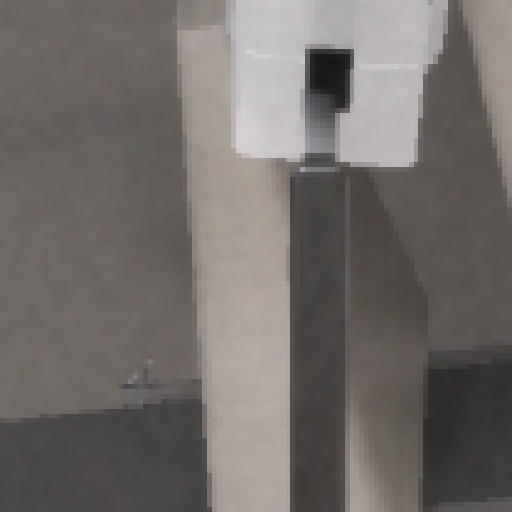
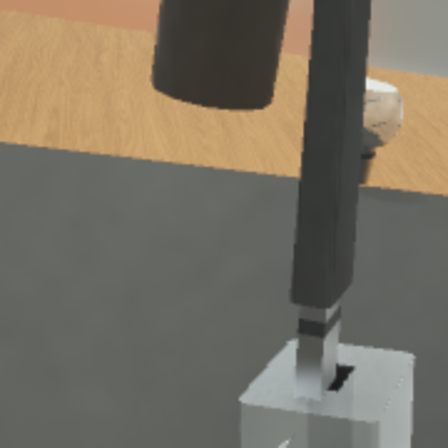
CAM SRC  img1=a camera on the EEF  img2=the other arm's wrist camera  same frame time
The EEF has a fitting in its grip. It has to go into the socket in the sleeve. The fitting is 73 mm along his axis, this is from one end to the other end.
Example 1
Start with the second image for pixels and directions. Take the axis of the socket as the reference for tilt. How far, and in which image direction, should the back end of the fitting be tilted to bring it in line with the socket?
4° to the left
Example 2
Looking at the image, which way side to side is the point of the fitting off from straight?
Left
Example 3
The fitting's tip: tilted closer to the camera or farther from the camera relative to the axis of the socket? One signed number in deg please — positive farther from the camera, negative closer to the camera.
1
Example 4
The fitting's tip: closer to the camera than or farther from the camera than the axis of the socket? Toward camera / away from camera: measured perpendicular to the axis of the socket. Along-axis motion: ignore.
Closer
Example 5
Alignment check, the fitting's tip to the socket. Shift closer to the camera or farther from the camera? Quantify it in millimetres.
Farther, 3 mm
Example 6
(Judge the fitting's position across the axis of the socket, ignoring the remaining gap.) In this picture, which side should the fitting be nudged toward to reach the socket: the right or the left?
It should be nudged toward the right.
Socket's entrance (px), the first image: [328, 80]
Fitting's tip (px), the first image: [318, 117]
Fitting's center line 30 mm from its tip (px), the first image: [317, 497]
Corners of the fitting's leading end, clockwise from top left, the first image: [302, 89], [337, 90], [334, 143], [300, 142]
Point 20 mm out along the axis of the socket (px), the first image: [304, 316]
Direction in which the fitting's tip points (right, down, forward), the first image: [-0.01, -0.72, 0.69]
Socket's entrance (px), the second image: [330, 376]
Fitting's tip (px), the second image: [314, 387]
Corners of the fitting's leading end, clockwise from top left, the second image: [310, 374], [335, 379], [319, 402], [293, 396]
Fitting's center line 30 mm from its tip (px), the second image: [342, 19]
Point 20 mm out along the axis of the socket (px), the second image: [332, 147]
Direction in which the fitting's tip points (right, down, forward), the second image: [-0.07, 0.94, 0.34]
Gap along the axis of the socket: 0 mm
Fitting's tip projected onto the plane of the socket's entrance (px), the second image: [314, 390]
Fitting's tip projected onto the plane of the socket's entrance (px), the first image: [319, 114]
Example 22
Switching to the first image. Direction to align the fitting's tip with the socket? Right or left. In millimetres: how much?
0 mm
